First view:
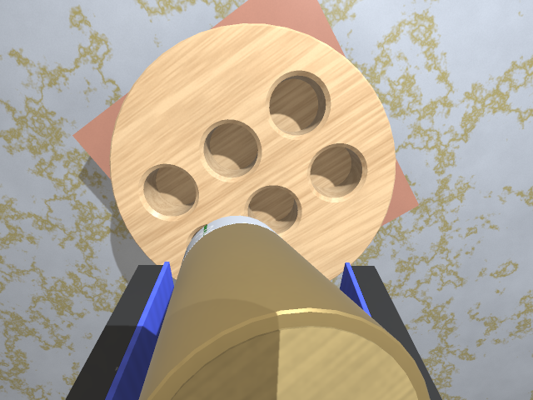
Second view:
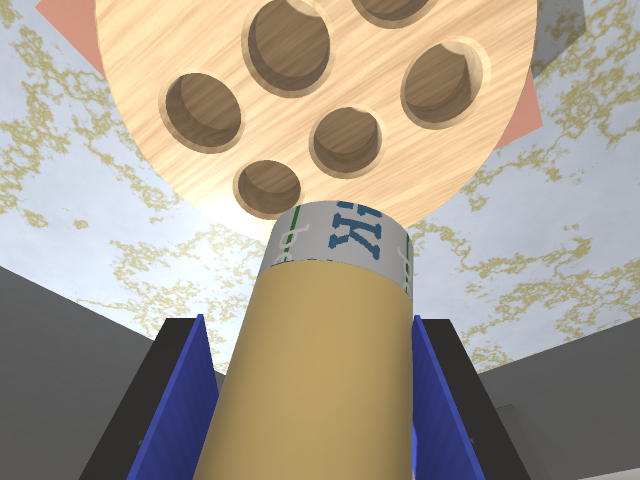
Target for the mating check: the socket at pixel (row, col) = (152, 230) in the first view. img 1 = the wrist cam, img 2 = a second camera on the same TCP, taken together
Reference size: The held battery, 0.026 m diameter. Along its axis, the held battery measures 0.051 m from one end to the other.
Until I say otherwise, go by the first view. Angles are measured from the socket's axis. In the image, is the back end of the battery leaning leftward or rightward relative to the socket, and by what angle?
Rightward, 10°
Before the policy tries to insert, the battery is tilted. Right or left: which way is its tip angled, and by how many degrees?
Left, 10 degrees
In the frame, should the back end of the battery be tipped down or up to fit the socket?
down
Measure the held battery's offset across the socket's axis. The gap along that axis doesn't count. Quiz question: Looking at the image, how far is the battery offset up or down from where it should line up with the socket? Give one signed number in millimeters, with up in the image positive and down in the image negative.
-16 mm
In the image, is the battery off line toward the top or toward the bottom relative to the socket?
Toward the bottom
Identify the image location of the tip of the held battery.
(235, 266)
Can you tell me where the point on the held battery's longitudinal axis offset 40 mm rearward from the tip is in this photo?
(268, 379)
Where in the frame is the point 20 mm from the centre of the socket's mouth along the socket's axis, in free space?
(225, 159)
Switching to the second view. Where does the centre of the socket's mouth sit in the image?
(348, 144)
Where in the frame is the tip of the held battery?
(340, 247)
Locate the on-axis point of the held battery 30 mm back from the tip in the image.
(311, 429)
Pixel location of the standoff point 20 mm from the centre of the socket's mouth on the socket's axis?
(352, 168)
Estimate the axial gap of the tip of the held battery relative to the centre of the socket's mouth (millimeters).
80 mm
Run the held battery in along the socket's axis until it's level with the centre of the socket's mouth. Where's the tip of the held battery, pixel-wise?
(327, 103)
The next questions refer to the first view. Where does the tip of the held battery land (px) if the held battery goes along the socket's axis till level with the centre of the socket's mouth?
(248, 182)
